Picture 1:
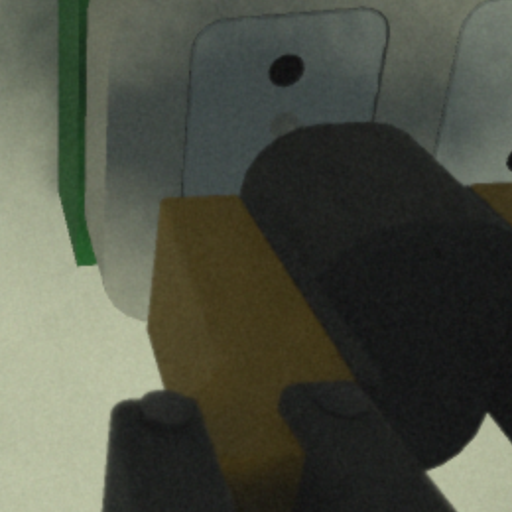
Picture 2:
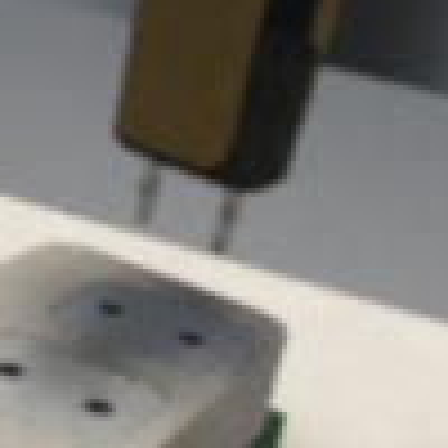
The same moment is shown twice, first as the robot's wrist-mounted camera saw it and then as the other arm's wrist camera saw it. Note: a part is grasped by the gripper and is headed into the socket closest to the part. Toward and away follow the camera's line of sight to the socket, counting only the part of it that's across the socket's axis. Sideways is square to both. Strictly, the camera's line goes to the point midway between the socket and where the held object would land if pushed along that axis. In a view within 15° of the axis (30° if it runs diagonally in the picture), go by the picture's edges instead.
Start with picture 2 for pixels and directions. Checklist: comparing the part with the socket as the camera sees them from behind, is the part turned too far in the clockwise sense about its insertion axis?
Yes
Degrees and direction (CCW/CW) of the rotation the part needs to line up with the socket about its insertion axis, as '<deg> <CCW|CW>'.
3 CCW
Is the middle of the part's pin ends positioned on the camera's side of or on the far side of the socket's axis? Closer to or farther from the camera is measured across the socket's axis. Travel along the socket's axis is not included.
far side
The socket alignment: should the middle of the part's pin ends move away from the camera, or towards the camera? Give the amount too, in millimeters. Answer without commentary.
towards, 6 mm
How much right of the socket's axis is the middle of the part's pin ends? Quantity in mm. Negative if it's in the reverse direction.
2
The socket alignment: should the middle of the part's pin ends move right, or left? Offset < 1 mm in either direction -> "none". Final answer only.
left
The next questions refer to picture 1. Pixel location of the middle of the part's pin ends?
(273,183)
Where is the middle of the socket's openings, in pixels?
(279,125)
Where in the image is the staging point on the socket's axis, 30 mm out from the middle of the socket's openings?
(343,219)
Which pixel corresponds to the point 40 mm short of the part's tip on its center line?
(386,338)
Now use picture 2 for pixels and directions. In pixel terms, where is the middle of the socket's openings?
(150,324)
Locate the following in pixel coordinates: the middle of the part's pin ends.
(180,236)
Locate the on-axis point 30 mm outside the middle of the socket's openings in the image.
(179,190)
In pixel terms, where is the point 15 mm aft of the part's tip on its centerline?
(196,169)
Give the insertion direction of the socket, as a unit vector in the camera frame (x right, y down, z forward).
[-0.19, 0.91, 0.36]
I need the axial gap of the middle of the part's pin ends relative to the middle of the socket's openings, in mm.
18 mm
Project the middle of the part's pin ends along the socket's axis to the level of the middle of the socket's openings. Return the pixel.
(163,315)
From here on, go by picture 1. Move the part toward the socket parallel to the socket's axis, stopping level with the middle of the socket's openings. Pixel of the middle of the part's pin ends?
(240,128)
